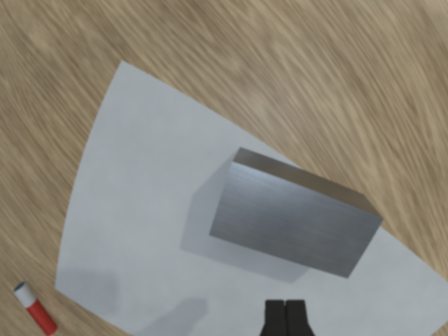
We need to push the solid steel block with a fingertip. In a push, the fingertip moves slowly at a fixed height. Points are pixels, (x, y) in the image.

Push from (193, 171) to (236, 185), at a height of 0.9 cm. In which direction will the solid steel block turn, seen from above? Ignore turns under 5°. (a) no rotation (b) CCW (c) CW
a
